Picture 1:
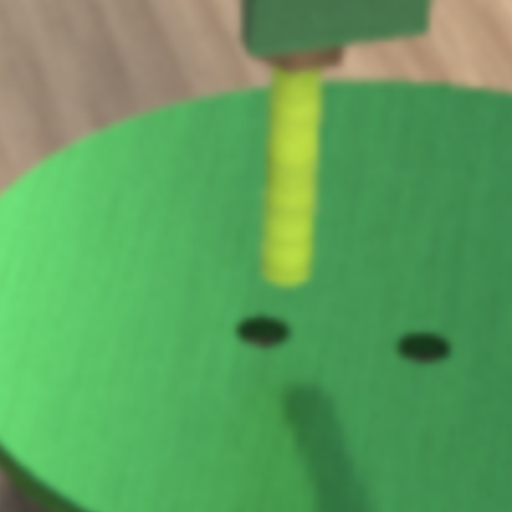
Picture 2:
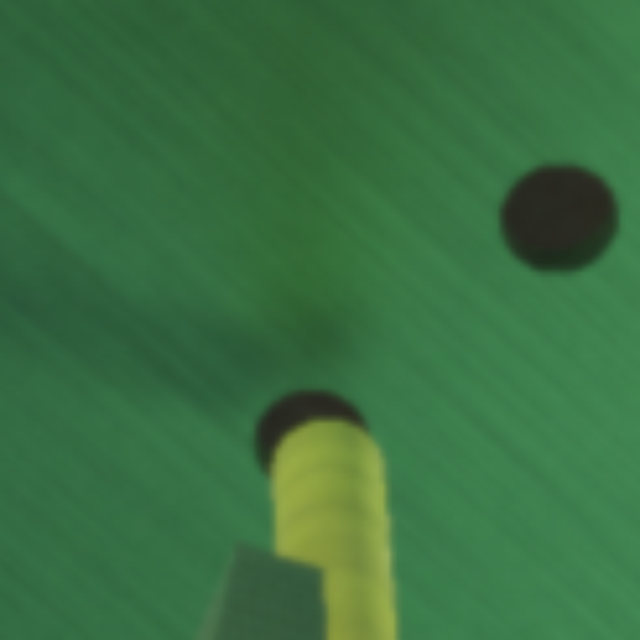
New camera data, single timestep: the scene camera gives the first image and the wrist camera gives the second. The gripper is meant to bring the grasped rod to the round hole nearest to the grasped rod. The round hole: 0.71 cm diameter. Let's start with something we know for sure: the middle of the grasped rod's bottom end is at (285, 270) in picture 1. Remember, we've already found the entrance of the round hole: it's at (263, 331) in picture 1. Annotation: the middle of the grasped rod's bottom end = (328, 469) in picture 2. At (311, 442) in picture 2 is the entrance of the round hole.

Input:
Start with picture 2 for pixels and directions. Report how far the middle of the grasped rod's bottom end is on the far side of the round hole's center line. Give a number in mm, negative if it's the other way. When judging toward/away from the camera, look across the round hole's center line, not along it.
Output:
-2.5
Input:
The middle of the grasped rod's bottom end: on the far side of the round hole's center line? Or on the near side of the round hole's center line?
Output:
Near side
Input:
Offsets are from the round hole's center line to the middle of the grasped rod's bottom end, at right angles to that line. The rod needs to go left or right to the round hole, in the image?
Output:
Left
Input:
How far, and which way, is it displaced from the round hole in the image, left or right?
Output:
0.9 mm right
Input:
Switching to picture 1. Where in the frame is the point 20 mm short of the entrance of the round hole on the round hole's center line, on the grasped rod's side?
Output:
(270, 196)
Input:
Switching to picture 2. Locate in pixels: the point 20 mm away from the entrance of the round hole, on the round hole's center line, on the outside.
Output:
(319, 606)
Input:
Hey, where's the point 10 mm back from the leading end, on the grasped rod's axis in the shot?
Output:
(332, 552)
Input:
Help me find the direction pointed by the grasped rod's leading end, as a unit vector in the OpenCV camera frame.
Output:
[-0.01, -0.40, 0.92]
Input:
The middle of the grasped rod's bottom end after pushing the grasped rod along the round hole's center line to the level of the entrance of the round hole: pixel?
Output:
(324, 404)
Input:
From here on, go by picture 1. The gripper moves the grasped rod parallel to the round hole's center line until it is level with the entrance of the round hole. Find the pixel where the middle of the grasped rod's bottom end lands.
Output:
(282, 327)
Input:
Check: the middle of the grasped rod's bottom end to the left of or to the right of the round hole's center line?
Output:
Right
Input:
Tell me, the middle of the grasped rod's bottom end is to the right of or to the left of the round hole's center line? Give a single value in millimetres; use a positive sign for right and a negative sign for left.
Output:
2.4
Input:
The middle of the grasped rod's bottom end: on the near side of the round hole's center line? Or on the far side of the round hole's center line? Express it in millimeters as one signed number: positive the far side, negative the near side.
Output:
1.1
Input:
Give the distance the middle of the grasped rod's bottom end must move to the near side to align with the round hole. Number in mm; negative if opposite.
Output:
1.1
